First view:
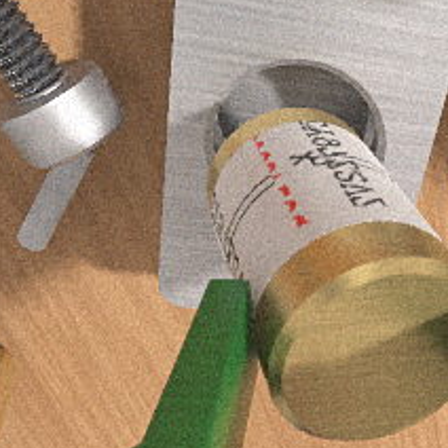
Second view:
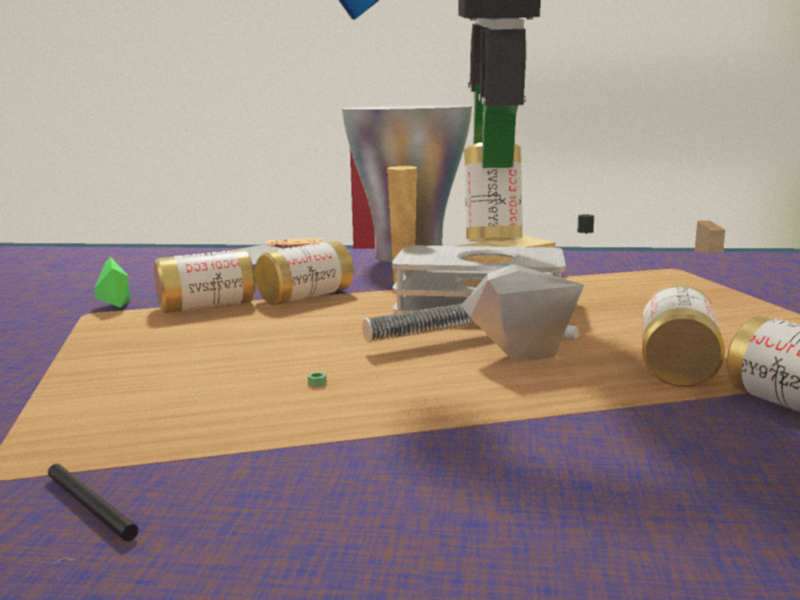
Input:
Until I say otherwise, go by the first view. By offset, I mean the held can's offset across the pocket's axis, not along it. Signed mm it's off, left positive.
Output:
3 mm
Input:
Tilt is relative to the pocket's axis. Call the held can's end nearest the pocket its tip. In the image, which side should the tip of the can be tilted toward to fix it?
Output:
Right
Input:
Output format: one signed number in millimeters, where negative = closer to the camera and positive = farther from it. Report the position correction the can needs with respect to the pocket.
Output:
-4
